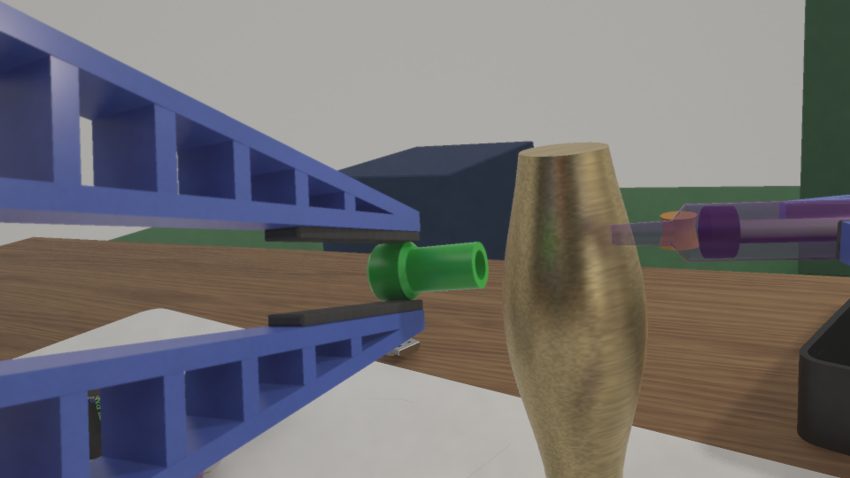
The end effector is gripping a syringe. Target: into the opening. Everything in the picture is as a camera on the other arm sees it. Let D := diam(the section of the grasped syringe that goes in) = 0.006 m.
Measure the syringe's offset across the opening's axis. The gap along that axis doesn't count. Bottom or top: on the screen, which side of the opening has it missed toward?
top

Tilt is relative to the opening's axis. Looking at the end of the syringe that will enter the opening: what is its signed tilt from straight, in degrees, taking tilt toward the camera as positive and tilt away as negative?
16°

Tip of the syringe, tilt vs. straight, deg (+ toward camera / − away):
16°

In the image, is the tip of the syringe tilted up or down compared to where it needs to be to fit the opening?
up

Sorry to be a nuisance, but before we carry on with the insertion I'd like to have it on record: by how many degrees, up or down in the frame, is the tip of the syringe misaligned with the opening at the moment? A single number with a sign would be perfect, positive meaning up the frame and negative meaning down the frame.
+4°

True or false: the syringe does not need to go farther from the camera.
True

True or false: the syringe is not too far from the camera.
False

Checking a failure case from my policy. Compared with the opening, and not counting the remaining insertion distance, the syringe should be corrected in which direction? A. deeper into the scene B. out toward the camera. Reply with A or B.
B
